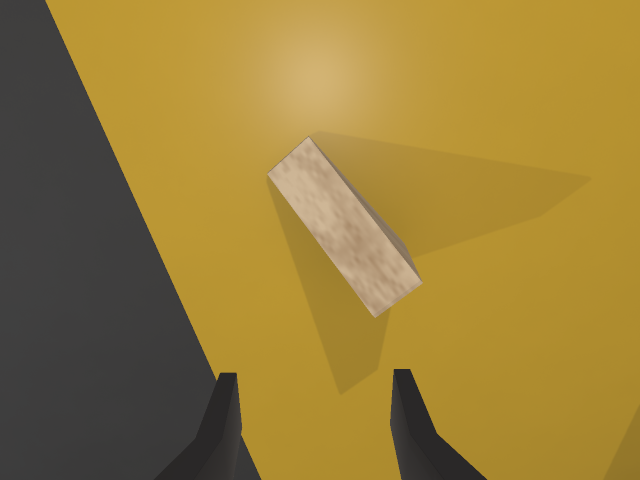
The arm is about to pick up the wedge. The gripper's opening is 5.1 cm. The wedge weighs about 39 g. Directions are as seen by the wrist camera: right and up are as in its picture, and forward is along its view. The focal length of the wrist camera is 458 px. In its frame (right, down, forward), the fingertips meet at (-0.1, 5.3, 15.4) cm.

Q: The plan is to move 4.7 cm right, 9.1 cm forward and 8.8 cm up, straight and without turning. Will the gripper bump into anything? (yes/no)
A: yes

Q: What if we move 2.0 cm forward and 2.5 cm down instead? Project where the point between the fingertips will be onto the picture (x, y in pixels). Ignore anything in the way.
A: (316, 447)

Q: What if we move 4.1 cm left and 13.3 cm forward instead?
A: (252, 325)
